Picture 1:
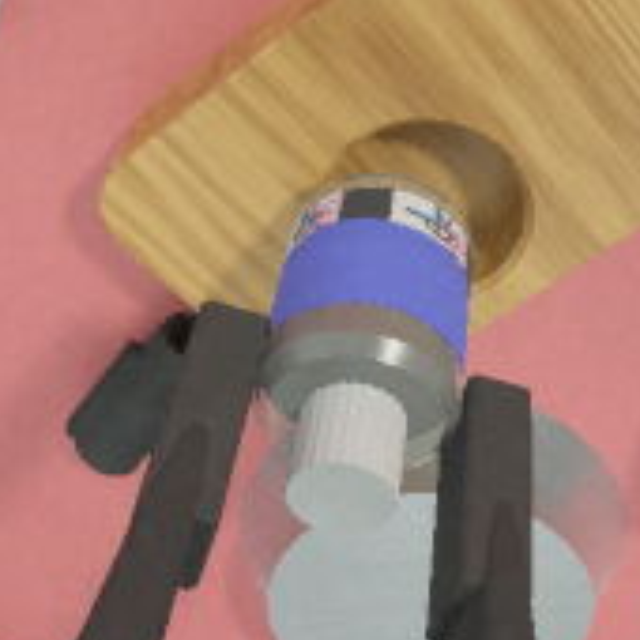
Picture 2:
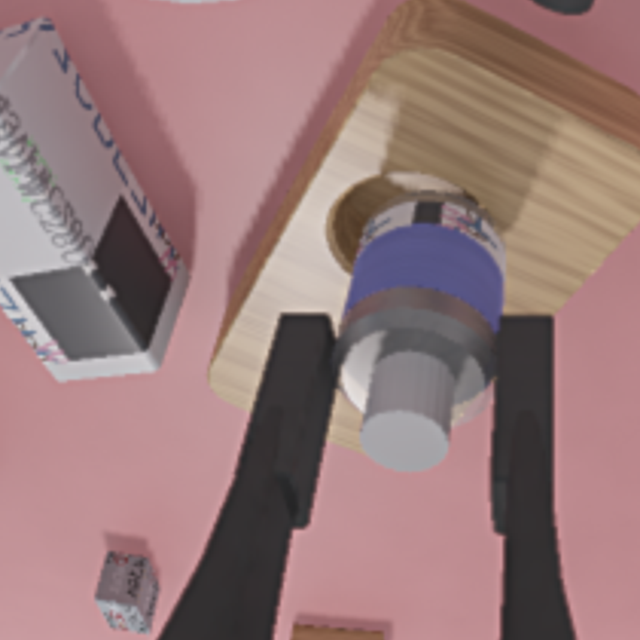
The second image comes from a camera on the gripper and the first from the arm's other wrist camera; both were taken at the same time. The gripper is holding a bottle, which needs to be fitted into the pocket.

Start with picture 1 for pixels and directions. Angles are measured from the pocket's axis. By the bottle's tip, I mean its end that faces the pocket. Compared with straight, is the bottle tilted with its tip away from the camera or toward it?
It's tilted with its tip toward the camera.
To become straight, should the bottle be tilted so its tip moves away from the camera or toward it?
It should be tilted so its tip moves away from the camera.
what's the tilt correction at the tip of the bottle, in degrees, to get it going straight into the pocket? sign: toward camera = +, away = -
-7°
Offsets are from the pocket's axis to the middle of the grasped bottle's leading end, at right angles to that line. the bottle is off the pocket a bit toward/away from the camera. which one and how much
away, 1.5 mm
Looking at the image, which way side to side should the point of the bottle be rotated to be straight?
Left
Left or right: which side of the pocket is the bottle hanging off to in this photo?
left
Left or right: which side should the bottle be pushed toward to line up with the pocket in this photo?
right
